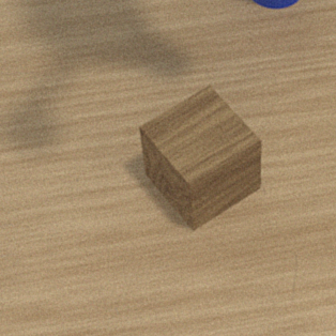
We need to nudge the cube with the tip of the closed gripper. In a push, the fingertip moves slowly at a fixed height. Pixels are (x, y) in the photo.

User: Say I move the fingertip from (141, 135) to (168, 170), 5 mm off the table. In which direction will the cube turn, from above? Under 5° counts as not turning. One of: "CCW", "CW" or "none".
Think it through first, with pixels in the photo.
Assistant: In the photo, it goes mostly down.
The center of mass is at (201, 158). Projected to the push's height, it's at (202, 177).
The push's line passes left of the center of mass.
Pushing down, left of the center of mass, turns it counterclockwise.
Answer: CCW
